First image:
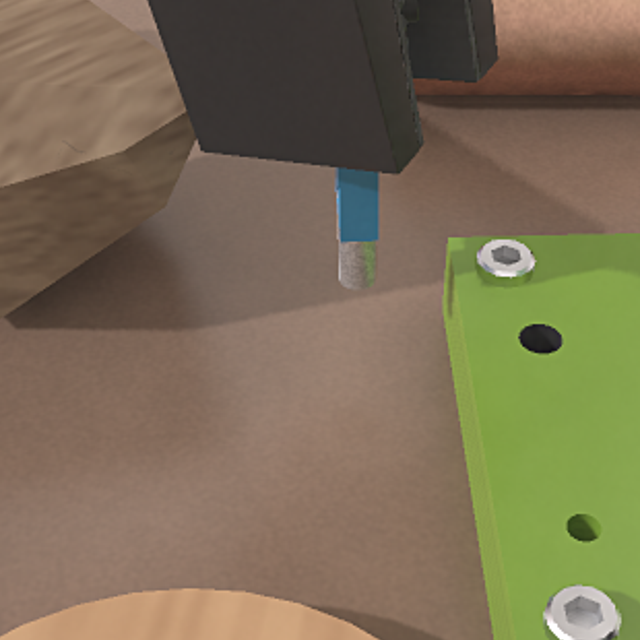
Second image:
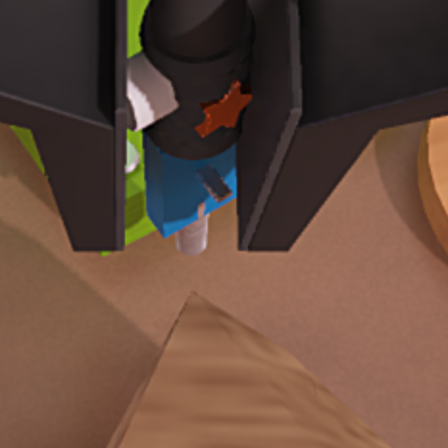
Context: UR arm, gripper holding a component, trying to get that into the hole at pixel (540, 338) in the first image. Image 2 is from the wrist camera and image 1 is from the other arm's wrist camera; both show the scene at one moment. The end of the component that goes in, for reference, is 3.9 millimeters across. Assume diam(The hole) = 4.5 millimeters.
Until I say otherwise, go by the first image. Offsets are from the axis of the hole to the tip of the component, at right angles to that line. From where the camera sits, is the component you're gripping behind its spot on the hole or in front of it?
Behind

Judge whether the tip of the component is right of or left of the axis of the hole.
Left

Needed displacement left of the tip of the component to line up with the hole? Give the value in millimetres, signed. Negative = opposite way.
-19

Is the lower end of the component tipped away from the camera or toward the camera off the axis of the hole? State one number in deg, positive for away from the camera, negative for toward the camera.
-5

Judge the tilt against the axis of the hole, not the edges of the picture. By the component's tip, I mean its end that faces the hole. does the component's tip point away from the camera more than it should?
no

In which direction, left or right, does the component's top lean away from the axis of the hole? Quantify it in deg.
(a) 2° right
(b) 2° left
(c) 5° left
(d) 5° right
b

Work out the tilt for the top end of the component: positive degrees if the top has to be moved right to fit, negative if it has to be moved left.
+2°
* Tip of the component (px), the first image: [357, 279]
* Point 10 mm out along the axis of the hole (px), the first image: [551, 262]
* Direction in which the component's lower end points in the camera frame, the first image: [-0.01, 0.80, 0.60]
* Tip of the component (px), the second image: [191, 242]
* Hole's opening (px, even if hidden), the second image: [176, 119]
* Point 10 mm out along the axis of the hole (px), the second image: [181, 61]
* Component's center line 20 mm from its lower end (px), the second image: [193, 141]
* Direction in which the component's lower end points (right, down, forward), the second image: [0.07, 0.32, 0.94]
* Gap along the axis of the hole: 0 mm
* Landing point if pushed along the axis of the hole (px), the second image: [190, 244]
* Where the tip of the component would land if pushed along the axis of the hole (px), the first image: [357, 282]

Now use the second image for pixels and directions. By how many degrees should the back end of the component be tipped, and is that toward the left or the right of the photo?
3°, toward the right.

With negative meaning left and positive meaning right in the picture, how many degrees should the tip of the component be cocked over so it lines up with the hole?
-3°
